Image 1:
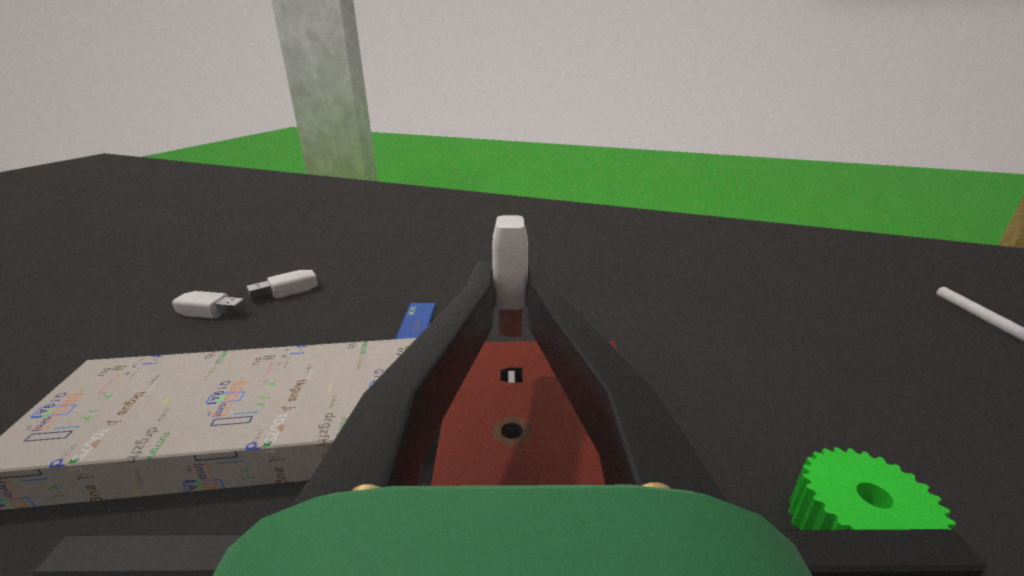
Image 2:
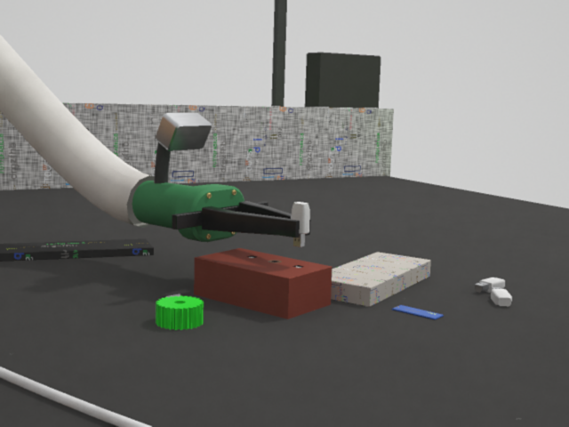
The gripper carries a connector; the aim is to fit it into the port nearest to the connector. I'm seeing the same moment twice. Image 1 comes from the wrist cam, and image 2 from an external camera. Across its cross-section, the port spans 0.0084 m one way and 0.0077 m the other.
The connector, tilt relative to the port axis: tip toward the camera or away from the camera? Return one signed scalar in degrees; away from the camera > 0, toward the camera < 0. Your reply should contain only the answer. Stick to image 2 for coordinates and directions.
0
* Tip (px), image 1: (510, 330)
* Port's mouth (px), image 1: (511, 374)
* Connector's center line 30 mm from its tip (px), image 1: (510, 245)
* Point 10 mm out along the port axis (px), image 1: (511, 351)
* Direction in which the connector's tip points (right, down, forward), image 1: [0.00, 0.89, 0.46]
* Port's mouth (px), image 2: (298, 266)
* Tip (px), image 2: (299, 245)
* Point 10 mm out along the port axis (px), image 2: (299, 255)
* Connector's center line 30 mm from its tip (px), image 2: (300, 211)
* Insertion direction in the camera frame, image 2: [-0.03, 0.99, 0.16]
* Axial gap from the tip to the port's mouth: 18.1 mm
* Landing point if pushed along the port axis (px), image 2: (298, 266)
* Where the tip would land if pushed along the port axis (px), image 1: (510, 374)
